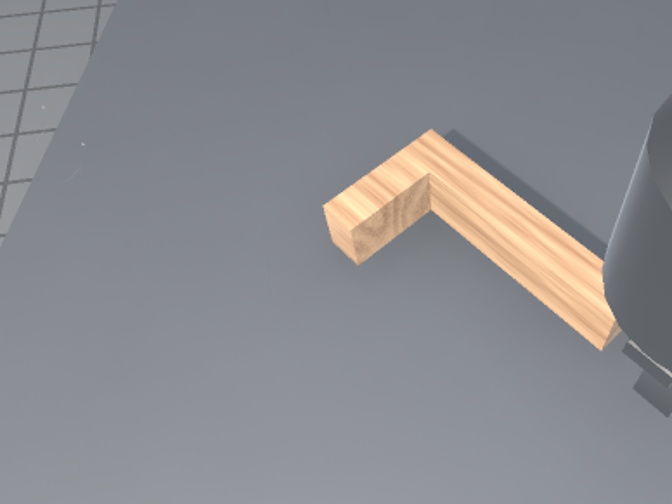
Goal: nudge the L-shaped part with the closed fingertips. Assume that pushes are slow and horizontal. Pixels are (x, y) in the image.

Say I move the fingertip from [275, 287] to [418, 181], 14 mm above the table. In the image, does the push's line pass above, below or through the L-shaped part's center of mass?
Above it

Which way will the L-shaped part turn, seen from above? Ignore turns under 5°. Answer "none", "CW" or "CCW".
CW
